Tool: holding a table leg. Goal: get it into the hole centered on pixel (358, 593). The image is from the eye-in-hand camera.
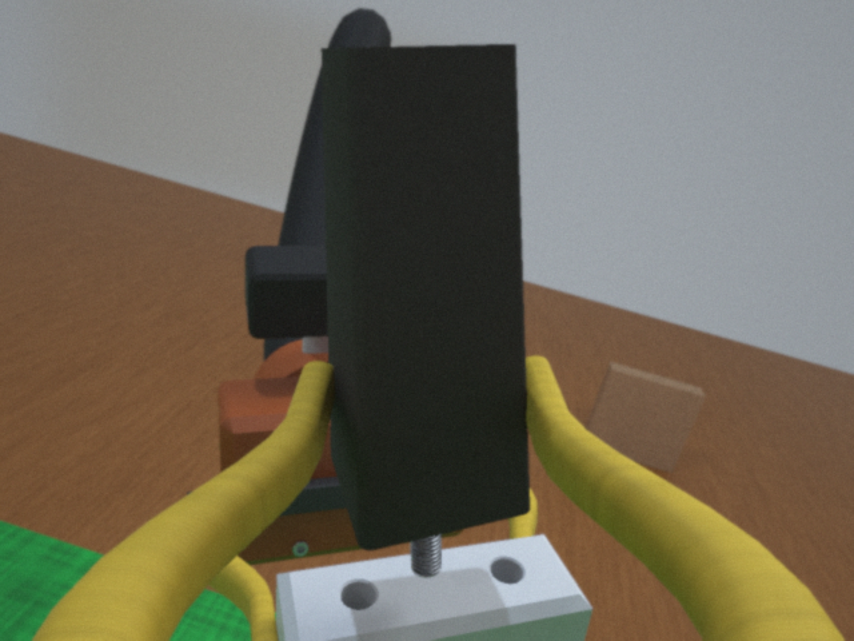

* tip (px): [426, 567]
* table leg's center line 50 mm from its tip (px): [419, 323]
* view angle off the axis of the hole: 43.9°
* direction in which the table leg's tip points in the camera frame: [0.02, 0.92, 0.39]
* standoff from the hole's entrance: 7.8 mm
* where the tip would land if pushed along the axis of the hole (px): [422, 598]
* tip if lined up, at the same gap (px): [361, 562]
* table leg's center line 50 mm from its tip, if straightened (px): [457, 325]
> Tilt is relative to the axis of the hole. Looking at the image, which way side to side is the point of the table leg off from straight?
Right
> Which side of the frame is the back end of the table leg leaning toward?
Left
